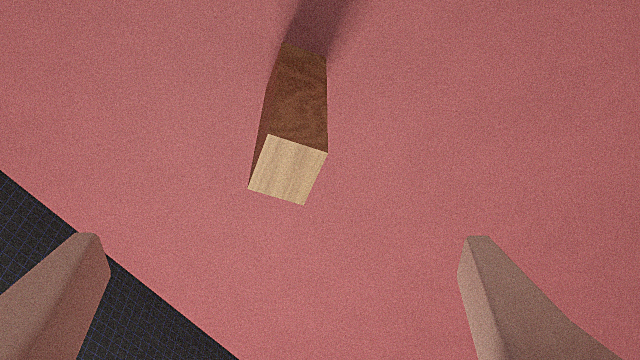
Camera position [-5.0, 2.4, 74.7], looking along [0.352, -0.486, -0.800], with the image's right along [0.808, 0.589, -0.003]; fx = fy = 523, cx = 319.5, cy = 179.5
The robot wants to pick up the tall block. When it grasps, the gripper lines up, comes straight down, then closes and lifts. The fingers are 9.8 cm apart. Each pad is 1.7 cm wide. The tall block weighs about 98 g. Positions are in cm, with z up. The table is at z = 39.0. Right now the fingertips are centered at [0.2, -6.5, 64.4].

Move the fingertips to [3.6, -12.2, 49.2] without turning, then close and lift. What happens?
It's held firmly, and lifts cleanly.
